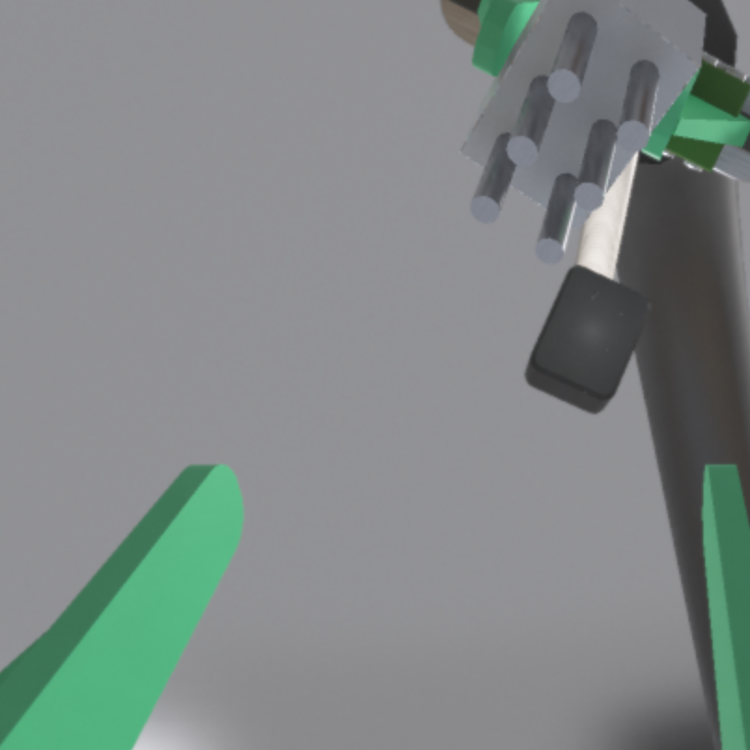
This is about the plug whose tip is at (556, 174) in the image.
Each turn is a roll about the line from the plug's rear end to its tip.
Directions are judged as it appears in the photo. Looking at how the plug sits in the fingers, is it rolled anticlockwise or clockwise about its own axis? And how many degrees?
13° clockwise

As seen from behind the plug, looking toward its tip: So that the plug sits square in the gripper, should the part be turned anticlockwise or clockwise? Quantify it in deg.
13° clockwise

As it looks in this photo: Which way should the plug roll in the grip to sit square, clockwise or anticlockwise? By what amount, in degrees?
13° anticlockwise

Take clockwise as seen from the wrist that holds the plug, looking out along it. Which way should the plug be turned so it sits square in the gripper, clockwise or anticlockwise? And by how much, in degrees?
13° clockwise
